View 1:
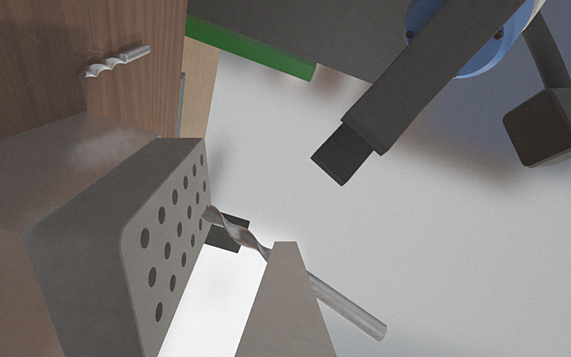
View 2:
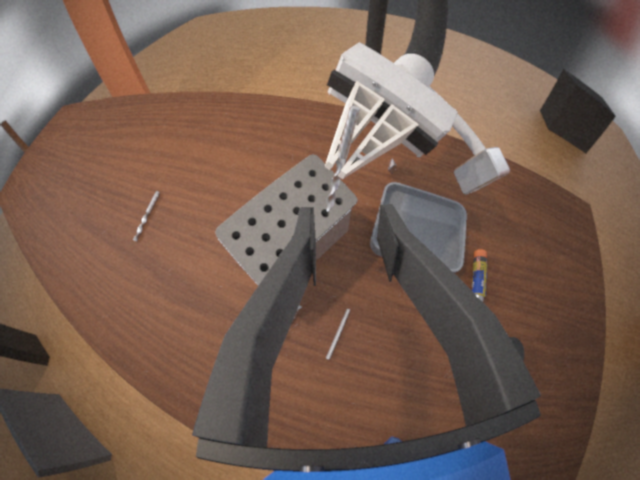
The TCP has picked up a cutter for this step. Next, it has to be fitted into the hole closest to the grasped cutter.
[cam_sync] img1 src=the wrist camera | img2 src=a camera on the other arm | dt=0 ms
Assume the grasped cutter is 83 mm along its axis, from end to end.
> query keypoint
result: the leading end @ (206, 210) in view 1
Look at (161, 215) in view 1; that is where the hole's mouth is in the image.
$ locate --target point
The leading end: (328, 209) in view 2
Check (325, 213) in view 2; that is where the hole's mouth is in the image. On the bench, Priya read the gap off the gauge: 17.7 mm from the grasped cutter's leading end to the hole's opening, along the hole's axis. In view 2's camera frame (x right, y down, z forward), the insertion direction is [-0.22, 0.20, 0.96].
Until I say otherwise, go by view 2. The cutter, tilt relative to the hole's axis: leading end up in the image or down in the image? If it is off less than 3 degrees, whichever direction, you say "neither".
Down

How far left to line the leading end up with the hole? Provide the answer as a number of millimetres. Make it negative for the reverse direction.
-2
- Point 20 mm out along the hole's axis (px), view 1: (210, 215)
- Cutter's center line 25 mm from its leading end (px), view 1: (254, 244)
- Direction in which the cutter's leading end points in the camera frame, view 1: [-0.83, -0.52, 0.22]
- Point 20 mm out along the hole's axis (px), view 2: (331, 205)
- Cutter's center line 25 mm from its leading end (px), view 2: (335, 182)
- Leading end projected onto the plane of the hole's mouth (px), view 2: (323, 215)
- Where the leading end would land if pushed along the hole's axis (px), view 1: (163, 210)
